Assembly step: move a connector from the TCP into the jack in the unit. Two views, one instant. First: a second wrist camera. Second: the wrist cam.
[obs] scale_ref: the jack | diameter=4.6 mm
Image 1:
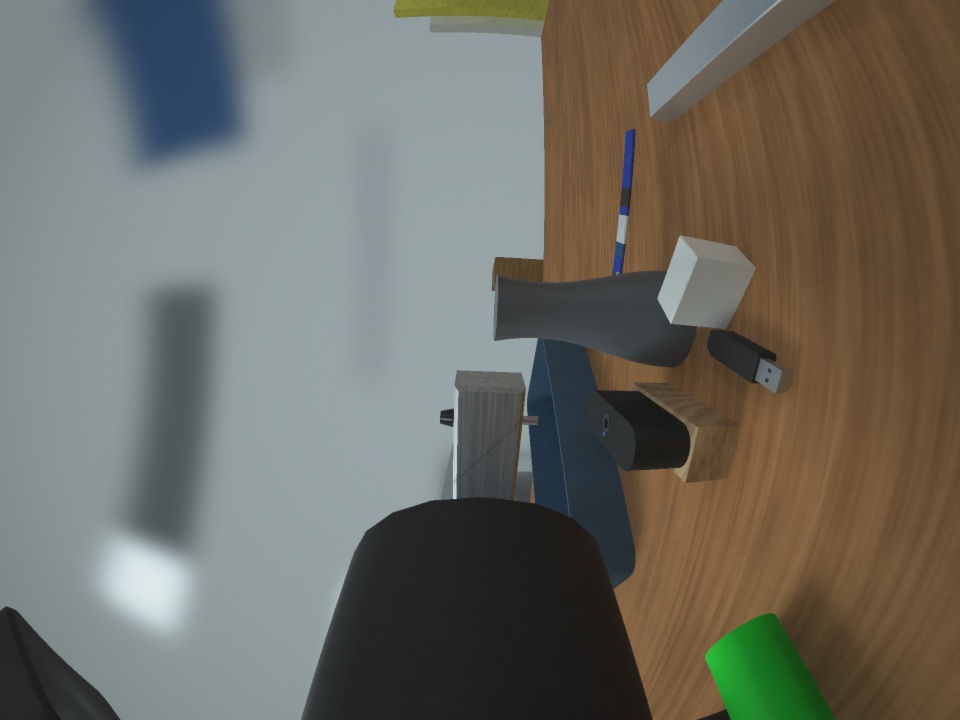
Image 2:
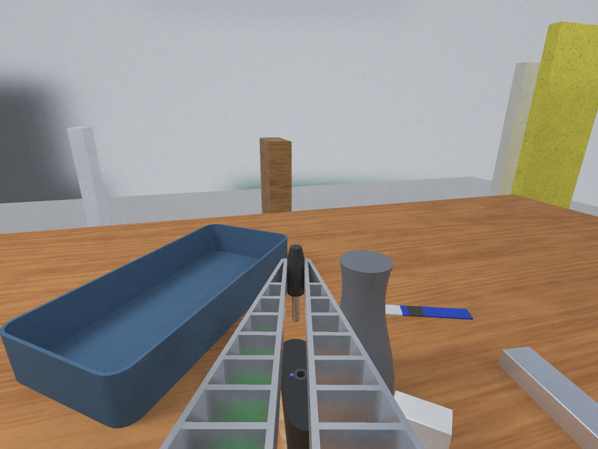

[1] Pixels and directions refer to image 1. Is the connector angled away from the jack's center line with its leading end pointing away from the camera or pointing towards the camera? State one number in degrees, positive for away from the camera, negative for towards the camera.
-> 0.0

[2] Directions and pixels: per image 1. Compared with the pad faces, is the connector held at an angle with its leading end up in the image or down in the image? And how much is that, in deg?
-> 0.0°

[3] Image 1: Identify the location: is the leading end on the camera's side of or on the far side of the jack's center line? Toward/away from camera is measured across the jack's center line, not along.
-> Far side

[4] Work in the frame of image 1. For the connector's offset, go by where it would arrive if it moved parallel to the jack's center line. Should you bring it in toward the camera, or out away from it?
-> In toward the camera
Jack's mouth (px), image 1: (606, 423)
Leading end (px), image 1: (538, 420)
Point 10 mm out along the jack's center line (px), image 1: (585, 423)
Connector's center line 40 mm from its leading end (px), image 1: (449, 417)
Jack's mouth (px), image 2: (300, 374)
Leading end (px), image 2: (295, 321)
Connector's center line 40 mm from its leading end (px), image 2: (295, 254)
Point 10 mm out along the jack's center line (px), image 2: (300, 359)
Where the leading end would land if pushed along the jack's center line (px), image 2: (295, 364)
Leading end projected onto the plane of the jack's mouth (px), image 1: (600, 421)
